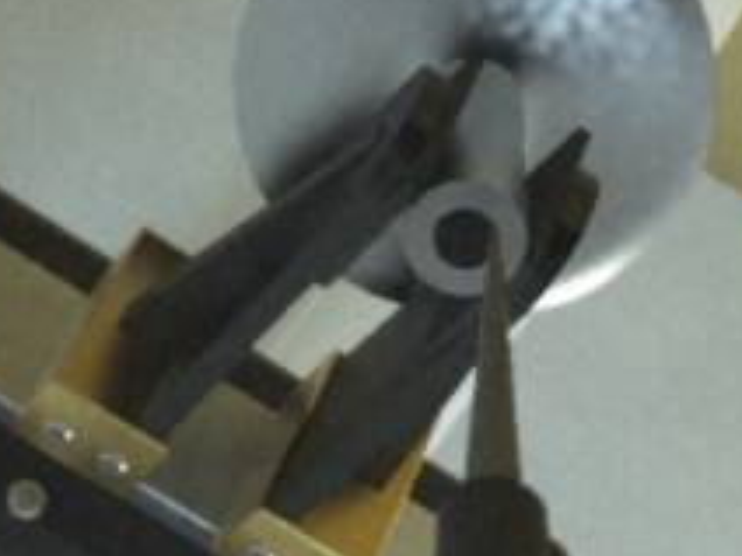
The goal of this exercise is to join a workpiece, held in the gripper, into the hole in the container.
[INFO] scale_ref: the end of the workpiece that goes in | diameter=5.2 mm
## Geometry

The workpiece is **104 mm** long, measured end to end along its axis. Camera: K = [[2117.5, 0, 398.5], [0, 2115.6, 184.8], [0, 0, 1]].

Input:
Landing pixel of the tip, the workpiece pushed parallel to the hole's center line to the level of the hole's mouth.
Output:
(496, 213)
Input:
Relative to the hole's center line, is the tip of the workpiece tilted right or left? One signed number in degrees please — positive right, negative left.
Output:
-1
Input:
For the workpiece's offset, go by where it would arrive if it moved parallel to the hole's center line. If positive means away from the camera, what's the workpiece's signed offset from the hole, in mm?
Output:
-2.8 mm
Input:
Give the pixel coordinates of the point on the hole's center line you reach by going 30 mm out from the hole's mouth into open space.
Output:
(457, 364)
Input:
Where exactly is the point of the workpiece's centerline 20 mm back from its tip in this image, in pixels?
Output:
(494, 353)
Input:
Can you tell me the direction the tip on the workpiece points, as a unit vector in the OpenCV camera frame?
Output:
[0.05, -0.52, 0.85]
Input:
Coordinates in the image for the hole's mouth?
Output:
(465, 238)
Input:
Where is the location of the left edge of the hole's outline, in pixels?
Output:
(432, 237)
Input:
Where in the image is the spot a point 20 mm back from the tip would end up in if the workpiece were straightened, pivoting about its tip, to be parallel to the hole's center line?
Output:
(493, 315)
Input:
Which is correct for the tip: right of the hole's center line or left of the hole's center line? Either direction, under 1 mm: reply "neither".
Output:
right
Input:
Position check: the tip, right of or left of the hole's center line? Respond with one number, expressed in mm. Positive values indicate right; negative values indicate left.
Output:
3.0
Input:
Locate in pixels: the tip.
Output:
(495, 233)
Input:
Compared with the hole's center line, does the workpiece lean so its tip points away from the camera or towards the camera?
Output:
towards
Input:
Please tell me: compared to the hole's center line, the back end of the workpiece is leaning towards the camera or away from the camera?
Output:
away
